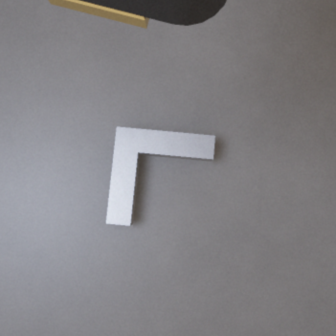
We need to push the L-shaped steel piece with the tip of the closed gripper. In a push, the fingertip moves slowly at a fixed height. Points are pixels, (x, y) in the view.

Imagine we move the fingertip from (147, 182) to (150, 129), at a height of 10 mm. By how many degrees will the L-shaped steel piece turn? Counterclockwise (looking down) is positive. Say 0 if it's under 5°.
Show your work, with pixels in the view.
In the view, it goes mostly up.
The center of mass is at (147, 162).
The push's line passes through the center of mass.
Pushing up, through the center of mass, slides it with almost no turn.
Answer: 0
